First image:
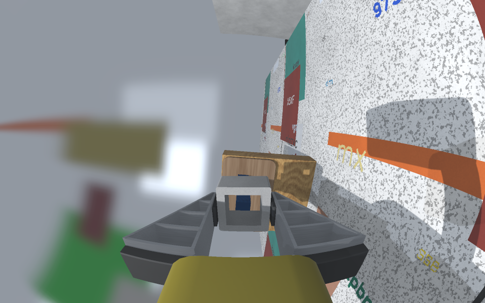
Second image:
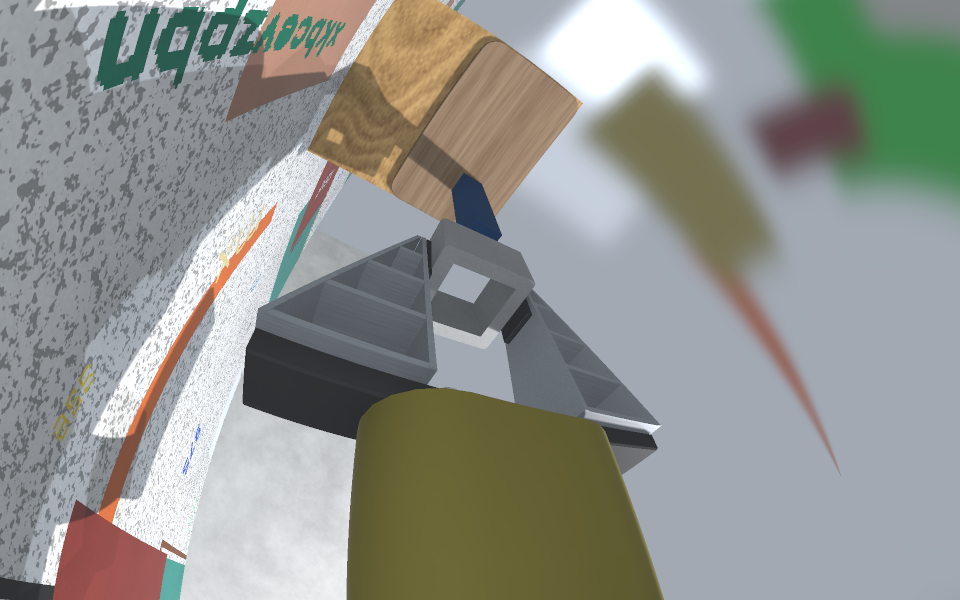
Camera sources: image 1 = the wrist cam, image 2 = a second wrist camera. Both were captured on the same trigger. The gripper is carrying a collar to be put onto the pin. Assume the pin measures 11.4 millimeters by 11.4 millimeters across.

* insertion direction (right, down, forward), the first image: [0.00, -0.23, 0.97]
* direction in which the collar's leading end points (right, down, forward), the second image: [-0.15, -0.61, 0.78]
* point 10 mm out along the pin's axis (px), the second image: (484, 252)
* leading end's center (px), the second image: (462, 271)
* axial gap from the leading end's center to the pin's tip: 4.7 mm
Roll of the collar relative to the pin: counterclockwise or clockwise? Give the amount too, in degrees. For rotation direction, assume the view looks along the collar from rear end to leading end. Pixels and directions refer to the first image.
counterclockwise, 4.9°
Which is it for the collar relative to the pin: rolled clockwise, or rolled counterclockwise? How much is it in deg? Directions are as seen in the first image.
counterclockwise, 4.9°
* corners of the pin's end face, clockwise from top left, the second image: (476, 220), (502, 235), (484, 258), (459, 244)
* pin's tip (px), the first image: (242, 208)
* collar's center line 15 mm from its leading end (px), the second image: (466, 295)
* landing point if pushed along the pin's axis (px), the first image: (244, 194)
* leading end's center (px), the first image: (244, 197)
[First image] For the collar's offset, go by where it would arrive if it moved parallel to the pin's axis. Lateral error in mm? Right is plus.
1.3 mm
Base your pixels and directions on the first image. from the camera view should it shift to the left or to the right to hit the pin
to the left
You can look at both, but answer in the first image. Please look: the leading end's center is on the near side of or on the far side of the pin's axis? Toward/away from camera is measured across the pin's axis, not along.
near side
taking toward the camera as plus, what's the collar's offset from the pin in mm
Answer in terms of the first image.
+12.7 mm
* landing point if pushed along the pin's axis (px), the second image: (461, 264)
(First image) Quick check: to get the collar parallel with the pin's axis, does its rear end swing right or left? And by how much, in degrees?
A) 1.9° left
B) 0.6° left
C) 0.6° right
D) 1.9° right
D
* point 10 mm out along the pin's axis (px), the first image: (242, 215)
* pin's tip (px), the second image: (480, 239)
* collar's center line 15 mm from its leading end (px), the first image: (243, 207)
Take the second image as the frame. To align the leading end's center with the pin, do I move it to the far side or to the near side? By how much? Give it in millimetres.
near side, 9.0 mm
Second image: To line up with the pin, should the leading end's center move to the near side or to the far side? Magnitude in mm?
near side, 9.0 mm
